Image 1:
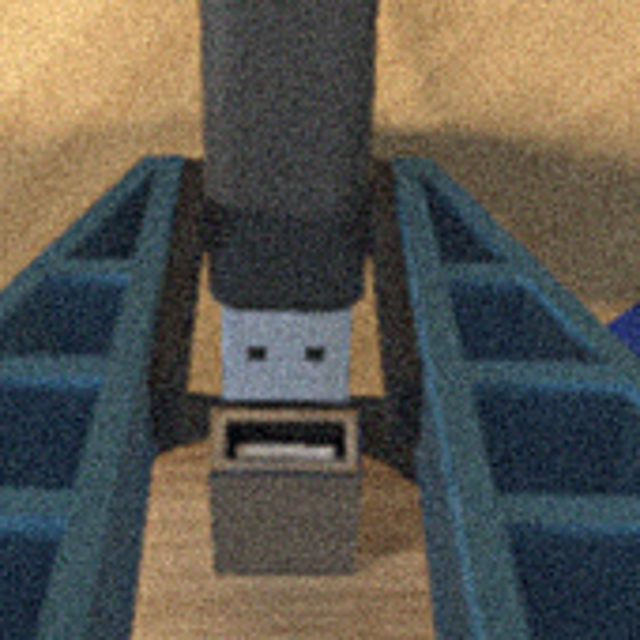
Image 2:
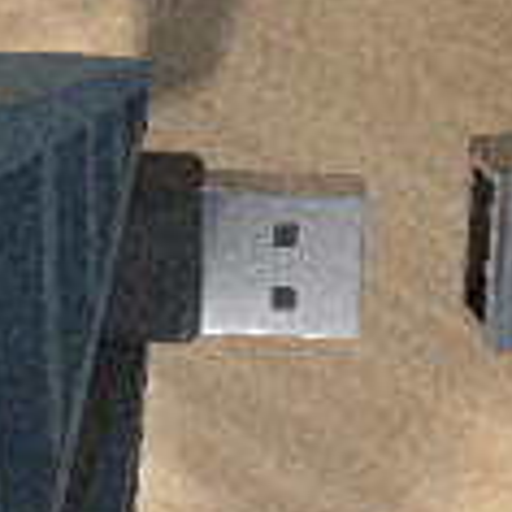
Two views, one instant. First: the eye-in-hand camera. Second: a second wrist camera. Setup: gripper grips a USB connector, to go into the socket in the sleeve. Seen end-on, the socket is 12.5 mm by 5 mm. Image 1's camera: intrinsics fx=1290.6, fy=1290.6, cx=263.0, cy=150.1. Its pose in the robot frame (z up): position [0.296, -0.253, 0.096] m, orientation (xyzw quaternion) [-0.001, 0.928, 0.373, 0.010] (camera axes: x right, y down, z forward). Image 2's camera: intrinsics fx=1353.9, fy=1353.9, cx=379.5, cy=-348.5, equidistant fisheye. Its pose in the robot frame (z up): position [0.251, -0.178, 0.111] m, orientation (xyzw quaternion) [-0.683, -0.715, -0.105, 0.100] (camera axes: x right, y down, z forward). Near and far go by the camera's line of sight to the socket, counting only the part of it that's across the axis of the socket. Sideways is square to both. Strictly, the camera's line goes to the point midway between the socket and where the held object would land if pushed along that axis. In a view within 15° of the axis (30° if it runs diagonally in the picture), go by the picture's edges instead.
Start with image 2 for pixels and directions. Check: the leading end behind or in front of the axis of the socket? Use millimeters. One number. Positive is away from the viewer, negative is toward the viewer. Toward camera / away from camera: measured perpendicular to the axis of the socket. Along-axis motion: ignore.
0.0
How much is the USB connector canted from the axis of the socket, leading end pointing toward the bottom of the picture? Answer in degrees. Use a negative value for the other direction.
6
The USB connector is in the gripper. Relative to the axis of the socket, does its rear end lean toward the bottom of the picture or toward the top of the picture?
Up
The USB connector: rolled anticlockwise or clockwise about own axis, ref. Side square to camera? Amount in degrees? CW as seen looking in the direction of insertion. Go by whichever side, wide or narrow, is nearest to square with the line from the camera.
26 degrees clockwise
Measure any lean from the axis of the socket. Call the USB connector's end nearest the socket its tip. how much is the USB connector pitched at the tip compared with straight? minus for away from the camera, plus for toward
+12°
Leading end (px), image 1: (285, 385)
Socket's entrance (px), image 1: (285, 440)
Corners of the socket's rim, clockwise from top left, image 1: (225, 419), (345, 420), (347, 462), (223, 460)
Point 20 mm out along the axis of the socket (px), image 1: (286, 316)
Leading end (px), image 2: (362, 256)
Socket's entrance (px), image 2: (479, 245)
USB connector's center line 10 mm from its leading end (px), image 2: (227, 251)
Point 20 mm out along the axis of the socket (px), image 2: (219, 266)
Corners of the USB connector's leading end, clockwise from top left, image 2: (364, 172), (366, 196), (360, 339), (357, 311)
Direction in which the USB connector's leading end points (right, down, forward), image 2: [1.00, 0.05, 0.05]
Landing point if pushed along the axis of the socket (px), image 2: (479, 245)
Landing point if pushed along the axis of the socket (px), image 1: (285, 440)
